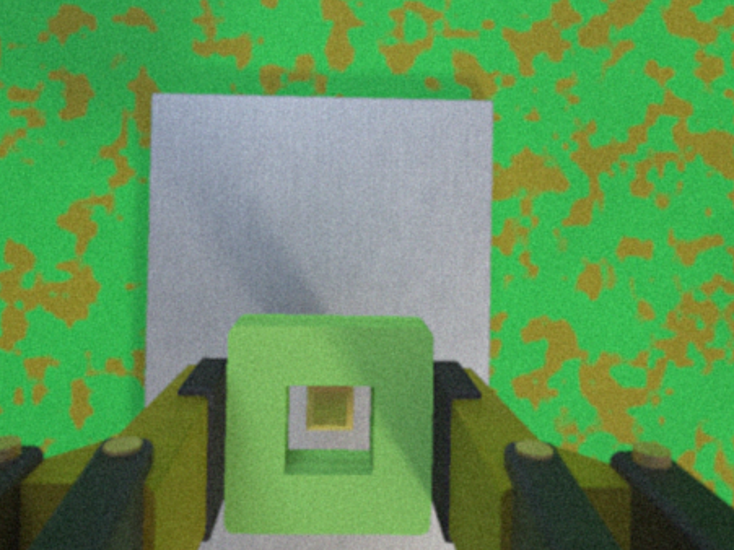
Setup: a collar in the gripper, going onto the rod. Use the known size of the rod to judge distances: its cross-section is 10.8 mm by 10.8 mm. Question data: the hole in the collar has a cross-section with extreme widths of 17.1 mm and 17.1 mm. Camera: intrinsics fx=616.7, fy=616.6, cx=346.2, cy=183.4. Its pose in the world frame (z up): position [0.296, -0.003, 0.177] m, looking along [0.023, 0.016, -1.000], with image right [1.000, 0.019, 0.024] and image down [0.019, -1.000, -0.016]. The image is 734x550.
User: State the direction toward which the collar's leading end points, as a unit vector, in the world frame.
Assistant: [0.00, 0.00, -1.00]
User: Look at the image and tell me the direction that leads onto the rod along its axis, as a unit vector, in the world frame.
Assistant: [0.00, 0.00, -1.00]
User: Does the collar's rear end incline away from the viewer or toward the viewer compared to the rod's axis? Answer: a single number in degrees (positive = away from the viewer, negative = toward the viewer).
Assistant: 0
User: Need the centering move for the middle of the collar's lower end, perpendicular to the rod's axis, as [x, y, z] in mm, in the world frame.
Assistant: [0.1, -3.0, 0.0]
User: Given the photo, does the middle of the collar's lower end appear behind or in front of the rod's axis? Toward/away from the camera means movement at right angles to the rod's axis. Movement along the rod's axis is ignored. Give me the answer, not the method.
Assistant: in front
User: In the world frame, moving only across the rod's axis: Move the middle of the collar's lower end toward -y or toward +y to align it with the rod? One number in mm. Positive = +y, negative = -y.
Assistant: -3.0
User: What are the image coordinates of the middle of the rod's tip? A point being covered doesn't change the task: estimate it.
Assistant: [330, 409]
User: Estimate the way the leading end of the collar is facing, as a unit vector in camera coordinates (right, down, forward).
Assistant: [-0.02, 0.02, 1.00]
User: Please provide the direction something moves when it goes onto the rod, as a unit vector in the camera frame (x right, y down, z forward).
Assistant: [-0.02, 0.02, 1.00]
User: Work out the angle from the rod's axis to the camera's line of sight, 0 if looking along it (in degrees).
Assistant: 19
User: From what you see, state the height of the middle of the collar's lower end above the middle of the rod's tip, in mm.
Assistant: 8.3
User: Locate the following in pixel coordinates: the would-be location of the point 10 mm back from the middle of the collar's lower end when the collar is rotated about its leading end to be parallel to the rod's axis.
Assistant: [329, 426]
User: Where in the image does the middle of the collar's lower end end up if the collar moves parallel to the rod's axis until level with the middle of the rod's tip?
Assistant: [329, 395]
